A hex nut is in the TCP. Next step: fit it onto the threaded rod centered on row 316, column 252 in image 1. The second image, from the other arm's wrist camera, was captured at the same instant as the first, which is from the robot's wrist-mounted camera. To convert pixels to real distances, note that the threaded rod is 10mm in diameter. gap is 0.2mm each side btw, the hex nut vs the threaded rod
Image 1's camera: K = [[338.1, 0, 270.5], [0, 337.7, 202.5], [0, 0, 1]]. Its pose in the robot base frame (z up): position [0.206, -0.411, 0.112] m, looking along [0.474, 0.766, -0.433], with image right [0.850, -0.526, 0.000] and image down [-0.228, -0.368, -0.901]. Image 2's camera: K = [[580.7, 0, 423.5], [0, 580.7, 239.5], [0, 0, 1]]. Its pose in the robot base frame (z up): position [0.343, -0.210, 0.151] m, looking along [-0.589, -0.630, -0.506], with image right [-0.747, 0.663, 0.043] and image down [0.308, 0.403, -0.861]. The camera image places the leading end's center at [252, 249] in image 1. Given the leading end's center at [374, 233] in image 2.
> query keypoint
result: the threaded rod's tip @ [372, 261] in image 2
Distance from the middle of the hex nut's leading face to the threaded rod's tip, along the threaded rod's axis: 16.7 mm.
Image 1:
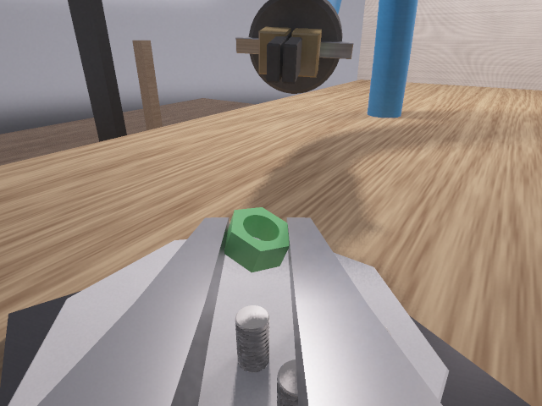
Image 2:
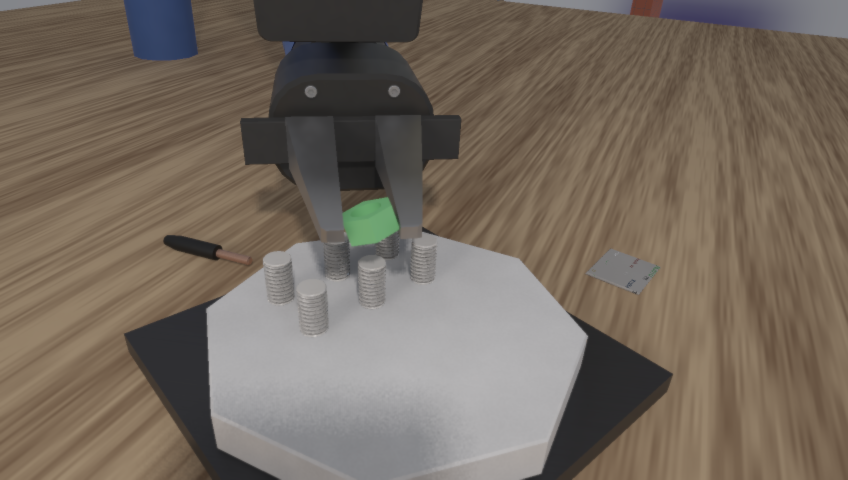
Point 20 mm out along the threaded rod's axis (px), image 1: [250, 258]
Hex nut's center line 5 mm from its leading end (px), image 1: [257, 236]
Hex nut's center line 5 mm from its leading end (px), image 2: [369, 219]
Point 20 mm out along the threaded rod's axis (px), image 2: [371, 211]
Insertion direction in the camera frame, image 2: [-0.04, 0.86, 0.51]
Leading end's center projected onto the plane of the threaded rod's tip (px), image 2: [374, 276]
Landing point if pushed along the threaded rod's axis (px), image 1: [253, 294]
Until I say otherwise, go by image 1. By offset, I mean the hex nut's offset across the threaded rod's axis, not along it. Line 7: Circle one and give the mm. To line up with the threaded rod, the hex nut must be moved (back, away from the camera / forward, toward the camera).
Forward, toward the camera, 9.2 mm
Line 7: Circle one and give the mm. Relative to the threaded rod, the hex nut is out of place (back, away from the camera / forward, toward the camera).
Back, away from the camera, 9.2 mm
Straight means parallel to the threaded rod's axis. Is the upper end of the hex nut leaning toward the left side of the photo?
No
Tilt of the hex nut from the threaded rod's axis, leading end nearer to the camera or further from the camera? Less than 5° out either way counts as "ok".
Further
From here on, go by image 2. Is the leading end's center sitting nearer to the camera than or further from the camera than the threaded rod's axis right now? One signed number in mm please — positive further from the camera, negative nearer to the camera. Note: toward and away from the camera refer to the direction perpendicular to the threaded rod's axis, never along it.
-9.1
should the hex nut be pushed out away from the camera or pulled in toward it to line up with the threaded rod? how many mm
pushed out away from the camera, 9.1 mm
